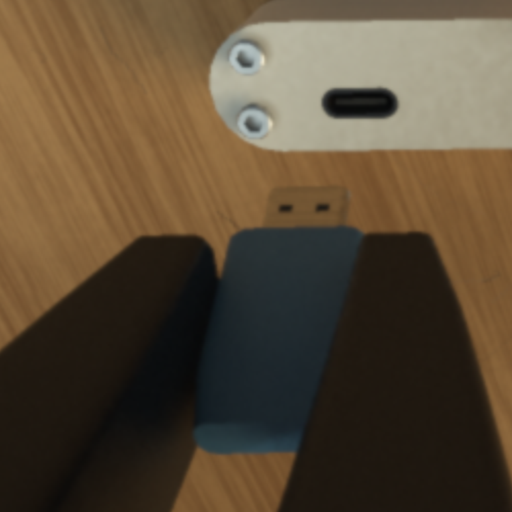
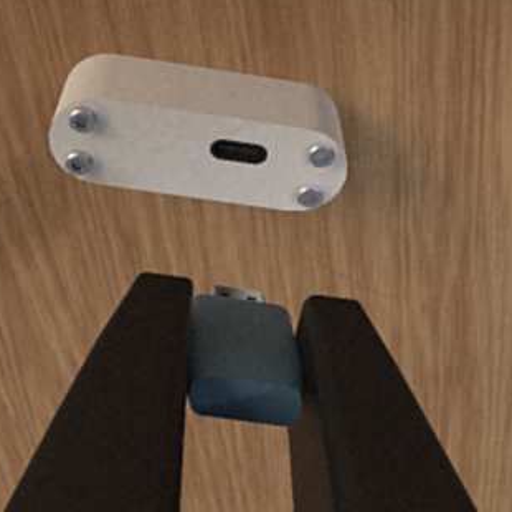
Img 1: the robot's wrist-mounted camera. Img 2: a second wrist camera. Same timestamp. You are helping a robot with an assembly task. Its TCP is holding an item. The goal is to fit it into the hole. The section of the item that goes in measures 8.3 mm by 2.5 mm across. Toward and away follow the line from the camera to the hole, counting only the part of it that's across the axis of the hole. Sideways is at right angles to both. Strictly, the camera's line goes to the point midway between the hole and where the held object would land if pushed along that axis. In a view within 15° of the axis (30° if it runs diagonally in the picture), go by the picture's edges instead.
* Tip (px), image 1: (310, 193)
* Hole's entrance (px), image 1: (359, 103)
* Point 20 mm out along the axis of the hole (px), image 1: (333, 158)
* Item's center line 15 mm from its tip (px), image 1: (290, 307)
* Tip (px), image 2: (235, 296)
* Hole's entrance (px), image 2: (238, 151)
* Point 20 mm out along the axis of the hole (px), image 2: (238, 226)
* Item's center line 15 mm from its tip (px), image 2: (240, 343)
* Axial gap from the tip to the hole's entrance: 33.5 mm
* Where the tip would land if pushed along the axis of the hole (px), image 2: (237, 158)
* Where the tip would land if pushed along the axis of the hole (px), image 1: (359, 93)
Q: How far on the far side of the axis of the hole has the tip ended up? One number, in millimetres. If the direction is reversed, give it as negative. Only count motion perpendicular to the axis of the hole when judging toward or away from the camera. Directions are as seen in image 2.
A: 1.4
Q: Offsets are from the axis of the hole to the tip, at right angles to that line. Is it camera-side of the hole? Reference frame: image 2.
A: No.
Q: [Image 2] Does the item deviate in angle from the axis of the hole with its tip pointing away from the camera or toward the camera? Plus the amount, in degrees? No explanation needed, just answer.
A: Away, 22 degrees
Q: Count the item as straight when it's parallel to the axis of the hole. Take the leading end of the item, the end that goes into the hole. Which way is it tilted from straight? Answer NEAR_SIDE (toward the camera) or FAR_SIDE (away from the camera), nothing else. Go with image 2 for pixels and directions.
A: FAR_SIDE
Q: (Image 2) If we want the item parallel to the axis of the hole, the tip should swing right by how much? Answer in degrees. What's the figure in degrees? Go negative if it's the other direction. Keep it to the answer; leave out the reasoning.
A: 2
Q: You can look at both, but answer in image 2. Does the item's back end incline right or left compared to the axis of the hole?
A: Right
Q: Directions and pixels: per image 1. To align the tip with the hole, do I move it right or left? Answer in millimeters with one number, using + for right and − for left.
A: 0.6
